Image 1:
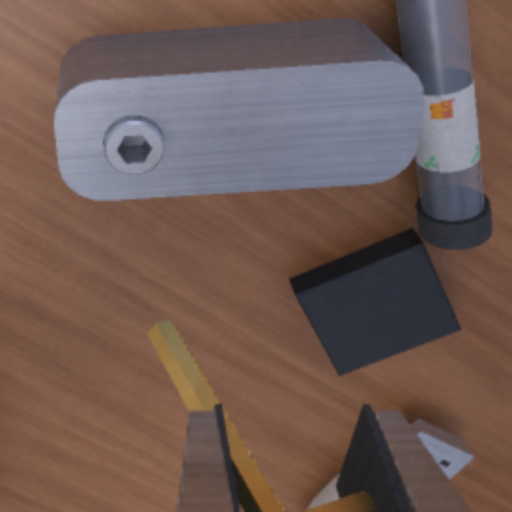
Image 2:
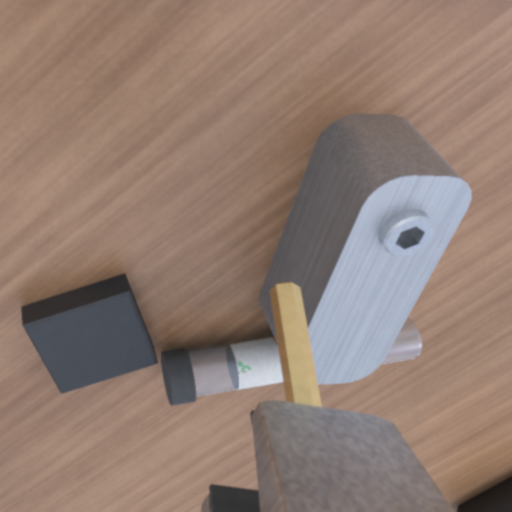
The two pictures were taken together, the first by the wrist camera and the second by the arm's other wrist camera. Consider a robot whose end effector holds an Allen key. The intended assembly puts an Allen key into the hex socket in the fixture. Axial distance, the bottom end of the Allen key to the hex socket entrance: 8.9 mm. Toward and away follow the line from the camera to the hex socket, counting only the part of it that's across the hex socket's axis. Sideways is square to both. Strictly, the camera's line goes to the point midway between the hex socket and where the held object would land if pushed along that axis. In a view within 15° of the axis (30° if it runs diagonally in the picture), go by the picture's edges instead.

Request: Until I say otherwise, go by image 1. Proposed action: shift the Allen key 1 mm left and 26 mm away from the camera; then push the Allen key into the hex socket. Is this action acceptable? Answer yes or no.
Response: No. That move goes the wrong way. Swing the Allen key's back end 18 degrees left and 7 degrees toward the camera, pivoting on its tip. Turn it 5 degrees counterclockwise, as seen from its back end. Shift the Allen key 1 mm left and 26 mm toward the camera. Then push it straight in.
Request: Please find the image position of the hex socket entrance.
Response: (134, 149)
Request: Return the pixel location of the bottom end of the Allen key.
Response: (160, 329)
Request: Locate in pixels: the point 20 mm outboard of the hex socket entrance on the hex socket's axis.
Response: (142, 228)
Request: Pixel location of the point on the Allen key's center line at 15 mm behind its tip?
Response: (207, 411)
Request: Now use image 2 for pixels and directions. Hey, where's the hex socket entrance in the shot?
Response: (410, 238)
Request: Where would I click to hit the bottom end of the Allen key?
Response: (284, 287)
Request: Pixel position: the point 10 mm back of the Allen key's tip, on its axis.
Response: (295, 352)
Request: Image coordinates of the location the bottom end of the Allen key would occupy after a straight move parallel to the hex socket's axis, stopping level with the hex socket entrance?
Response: (264, 247)
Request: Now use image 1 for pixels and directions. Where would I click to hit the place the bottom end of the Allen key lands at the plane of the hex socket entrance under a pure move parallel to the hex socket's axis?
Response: (156, 291)
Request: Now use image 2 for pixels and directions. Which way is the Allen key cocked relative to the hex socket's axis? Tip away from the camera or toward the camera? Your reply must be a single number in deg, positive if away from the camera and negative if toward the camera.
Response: -10
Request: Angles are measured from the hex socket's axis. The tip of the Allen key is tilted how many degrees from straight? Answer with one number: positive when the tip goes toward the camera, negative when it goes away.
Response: +10°
